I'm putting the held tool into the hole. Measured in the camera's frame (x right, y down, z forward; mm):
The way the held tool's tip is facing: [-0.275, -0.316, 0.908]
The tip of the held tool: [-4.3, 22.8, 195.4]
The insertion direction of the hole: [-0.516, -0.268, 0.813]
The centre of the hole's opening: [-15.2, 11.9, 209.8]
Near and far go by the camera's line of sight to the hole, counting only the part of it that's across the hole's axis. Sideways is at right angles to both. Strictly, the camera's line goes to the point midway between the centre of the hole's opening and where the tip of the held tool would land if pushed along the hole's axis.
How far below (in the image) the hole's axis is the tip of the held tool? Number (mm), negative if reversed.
+3.9
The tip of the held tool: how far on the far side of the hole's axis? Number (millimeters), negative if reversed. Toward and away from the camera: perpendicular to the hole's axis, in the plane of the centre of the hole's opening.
+4.3
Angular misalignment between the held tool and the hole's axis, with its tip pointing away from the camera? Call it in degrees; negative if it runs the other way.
+11
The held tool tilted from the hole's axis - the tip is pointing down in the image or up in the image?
Up
